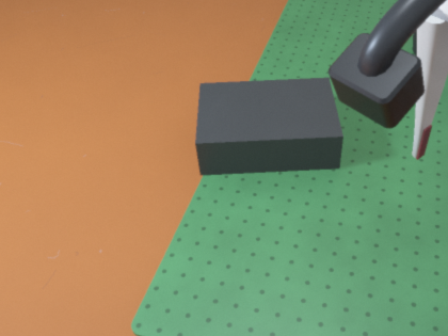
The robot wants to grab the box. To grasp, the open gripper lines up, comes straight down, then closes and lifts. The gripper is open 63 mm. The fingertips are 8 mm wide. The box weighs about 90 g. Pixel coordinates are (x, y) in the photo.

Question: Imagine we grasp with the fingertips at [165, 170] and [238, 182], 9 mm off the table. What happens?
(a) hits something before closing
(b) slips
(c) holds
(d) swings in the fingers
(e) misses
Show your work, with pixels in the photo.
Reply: Way in: clear.
Between the pads: nothing. They close 5 mm to the side of it.
Answer: e
